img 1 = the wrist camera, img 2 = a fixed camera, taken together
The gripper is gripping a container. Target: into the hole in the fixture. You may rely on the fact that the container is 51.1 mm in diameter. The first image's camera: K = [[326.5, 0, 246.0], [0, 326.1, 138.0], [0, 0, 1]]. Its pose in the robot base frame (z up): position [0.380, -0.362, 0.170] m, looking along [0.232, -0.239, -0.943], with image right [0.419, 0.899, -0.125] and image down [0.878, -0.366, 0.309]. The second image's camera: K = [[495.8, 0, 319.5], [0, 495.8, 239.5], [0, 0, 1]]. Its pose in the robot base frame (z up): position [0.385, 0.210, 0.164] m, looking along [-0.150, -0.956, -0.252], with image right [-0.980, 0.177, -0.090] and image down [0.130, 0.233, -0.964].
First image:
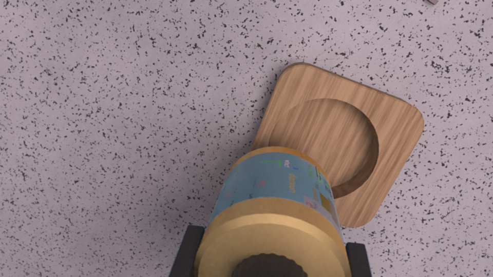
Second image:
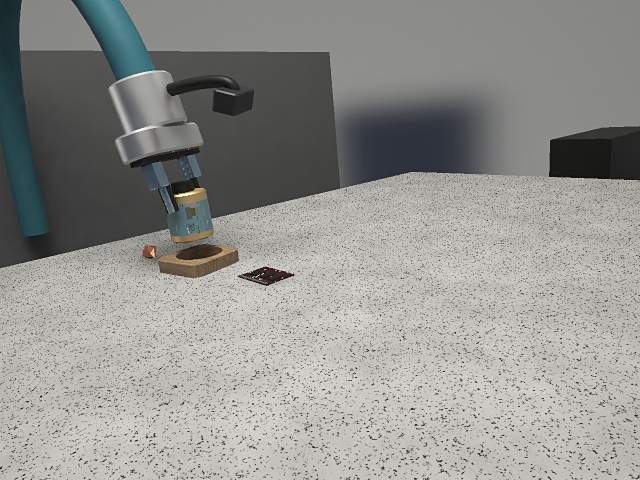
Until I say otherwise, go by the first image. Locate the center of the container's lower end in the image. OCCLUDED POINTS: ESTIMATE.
(276, 193)
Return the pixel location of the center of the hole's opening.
(322, 151)
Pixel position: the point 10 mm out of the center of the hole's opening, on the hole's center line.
(324, 159)
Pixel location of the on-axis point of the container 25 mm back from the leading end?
(274, 225)
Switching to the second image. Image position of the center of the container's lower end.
(193, 237)
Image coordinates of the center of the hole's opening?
(199, 253)
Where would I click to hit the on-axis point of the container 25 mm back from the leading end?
(189, 217)
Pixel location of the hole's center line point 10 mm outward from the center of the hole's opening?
(198, 244)
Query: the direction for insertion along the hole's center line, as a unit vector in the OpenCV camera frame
[0.09, 0.96, 0.25]
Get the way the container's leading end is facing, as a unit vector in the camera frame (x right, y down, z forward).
[0.14, 0.96, 0.24]
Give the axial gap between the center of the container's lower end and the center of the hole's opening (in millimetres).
13.1
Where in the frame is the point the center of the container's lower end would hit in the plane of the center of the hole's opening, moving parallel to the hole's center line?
(194, 248)
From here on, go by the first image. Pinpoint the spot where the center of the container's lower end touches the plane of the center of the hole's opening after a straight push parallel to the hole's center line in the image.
(277, 181)
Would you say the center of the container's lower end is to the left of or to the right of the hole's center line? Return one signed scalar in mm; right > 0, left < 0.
-23.3
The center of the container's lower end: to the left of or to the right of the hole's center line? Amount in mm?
23.3 mm left
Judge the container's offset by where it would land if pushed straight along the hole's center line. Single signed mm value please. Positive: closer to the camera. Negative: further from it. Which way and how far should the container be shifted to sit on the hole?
15.1
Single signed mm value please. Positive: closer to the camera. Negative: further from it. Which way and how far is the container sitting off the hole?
-15.1
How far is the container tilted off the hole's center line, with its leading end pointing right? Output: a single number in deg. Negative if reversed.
0
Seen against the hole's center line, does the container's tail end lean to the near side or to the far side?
Far side
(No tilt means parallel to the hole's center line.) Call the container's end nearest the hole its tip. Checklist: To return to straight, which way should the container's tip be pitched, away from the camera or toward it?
The tip should be pitched 3° away from the camera.
